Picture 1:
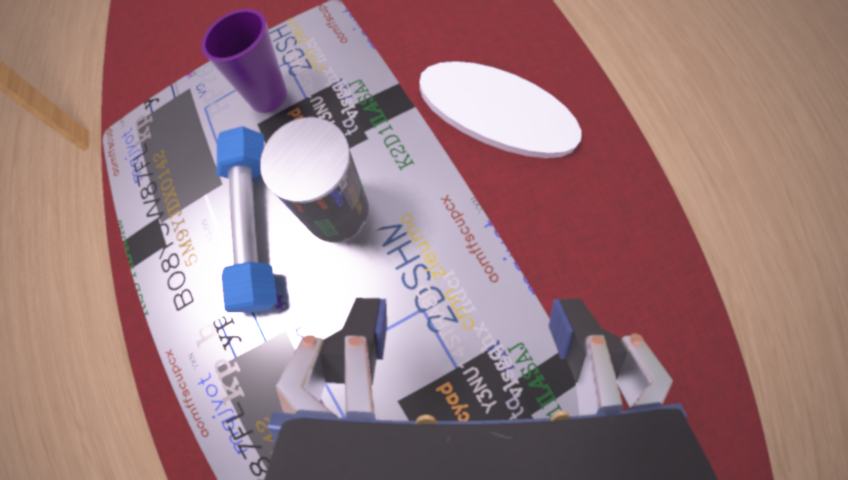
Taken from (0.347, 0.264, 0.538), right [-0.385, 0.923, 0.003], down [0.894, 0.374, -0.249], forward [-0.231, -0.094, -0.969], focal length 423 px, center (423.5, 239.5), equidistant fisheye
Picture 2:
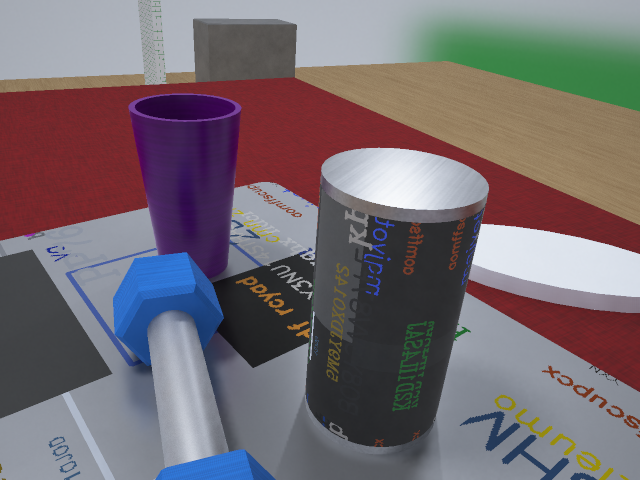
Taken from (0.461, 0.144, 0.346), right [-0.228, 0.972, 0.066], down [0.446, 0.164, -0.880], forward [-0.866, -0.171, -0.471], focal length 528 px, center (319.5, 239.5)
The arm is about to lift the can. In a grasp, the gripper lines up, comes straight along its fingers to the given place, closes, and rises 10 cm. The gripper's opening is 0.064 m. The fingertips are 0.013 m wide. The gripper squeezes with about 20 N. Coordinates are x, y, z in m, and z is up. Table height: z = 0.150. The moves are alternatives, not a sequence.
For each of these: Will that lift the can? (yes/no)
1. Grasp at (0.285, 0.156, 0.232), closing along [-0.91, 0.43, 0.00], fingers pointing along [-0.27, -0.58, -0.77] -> no
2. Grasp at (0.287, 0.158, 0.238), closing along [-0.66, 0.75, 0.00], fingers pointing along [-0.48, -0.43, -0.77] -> no
